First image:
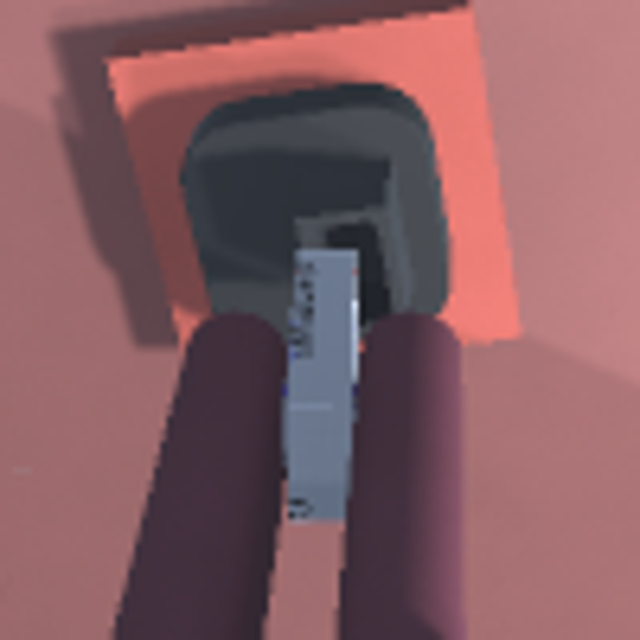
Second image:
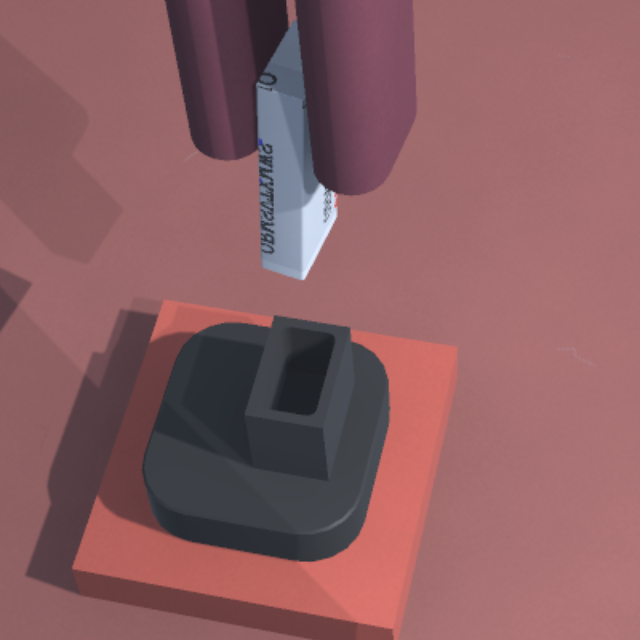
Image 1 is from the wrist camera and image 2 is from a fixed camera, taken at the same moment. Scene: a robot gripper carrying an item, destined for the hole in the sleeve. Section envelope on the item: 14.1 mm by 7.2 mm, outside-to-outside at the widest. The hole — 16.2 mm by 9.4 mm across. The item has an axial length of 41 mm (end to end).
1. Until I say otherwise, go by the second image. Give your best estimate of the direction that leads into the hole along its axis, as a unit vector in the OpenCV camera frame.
[0.05, 0.60, 0.80]
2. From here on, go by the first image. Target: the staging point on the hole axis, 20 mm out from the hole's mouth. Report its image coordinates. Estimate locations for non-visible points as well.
(345, 346)
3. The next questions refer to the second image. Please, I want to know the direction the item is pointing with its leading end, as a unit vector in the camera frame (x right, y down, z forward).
[-0.02, 0.62, 0.78]
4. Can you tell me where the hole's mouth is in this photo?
(298, 370)
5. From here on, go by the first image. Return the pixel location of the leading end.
(328, 299)
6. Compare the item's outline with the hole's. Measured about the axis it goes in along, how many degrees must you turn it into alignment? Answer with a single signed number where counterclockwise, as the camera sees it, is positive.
+8.6 degrees
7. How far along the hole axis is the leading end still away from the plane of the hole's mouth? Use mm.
23.3 mm
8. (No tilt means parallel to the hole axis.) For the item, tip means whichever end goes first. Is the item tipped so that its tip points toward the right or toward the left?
Its tip points toward the left.
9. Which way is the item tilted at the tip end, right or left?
Left
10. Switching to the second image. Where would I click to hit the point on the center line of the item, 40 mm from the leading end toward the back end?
(298, 62)
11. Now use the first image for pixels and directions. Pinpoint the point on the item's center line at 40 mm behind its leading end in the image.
(321, 462)
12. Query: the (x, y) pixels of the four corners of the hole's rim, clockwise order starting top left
(309, 229), (375, 220), (395, 320), (331, 329)
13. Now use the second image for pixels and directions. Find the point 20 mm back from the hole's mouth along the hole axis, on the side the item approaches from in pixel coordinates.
(289, 300)
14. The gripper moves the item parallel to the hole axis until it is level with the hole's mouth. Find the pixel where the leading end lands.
(308, 325)
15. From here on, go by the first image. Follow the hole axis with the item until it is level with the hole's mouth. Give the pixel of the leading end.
(339, 219)
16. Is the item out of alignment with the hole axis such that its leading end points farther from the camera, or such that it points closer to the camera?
farther
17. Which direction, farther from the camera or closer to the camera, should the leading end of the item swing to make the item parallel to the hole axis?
closer
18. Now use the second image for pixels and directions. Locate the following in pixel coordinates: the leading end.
(299, 241)
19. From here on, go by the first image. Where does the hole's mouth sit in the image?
(353, 275)
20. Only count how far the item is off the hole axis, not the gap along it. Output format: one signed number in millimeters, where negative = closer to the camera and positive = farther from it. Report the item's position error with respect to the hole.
-8.5
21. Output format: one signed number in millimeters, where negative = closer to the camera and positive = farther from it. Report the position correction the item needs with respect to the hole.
8.5
